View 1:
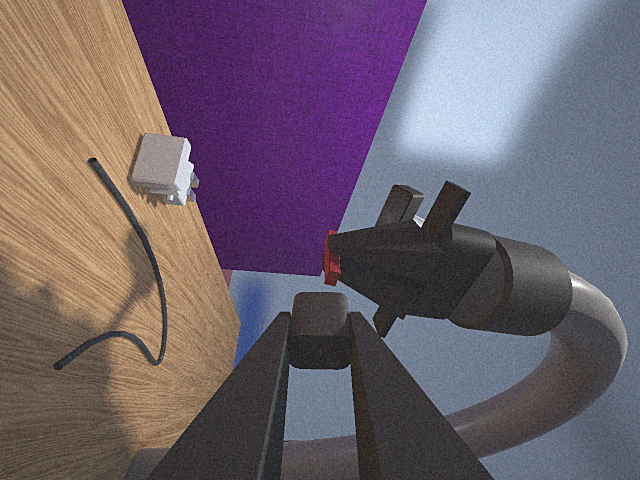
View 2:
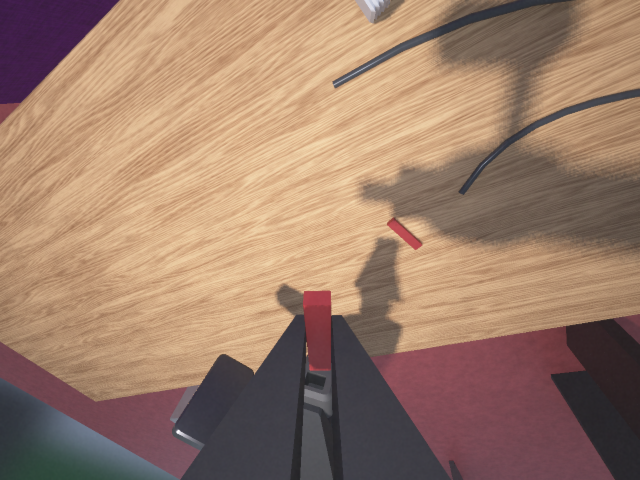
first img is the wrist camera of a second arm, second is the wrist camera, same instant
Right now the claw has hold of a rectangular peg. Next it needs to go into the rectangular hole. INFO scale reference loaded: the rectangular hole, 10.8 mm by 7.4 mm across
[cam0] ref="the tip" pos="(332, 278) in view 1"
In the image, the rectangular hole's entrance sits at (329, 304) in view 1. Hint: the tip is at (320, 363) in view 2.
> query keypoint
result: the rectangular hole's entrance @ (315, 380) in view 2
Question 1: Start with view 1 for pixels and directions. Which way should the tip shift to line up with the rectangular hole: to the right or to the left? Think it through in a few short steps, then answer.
Tip at (332, 278), rectangular hole at (329, 304)
Gap along the axis ≈ 23.3 mm
Pushed straight in, it lands at (333, 310)
Its miss has a component of 3.2 px to the right
Scale that way ≈ 2.12 px/mm
Offset = 3.2 / 2.12 = 1.5 mm
So: left
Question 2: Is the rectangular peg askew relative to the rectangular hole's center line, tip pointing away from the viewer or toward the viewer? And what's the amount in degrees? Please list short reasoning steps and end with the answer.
Tip at (332, 278)
20 mm back along its center line: (331, 258)
If it were straight, that would be at (331, 258)
The difference has a component of 0.0 px away from the viewer
At about 1.32 px/mm, that's 0.0 / 1.32 = 0.0 mm
Its tail end leans asin(0.0 / 20) = 0° that way
So: 0°
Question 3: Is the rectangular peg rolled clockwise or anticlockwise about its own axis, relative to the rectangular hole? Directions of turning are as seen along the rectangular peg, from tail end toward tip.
anticlockwise
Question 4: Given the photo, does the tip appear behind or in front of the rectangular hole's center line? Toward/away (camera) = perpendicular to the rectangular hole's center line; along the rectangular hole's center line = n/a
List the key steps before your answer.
View 1: tip at (332, 278), rectangular hole at (329, 304)
View 2: tip at (320, 363), rectangular hole at (315, 380)
Let g be the gap along the axis, d the offset away from view 1's camera, and s the offset to the right in view 1
s ≈ 1.5 mm
In view 1 it looks 13.6 mm out along the axis: 0.71 g - 0.71 d + 0.01 s = 13.6
In view 2 it looks 3.1 mm across the axis (right is positive): 0.91 d - 0.41 s = 3.1
Solving: g = 23.2 mm, d = 4.1 mm
So: behind
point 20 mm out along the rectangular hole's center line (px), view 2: (313, 361)
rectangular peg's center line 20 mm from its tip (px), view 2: (319, 339)
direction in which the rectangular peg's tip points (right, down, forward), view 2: [0.02, 0.80, 0.60]
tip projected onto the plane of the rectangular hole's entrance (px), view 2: (321, 385)
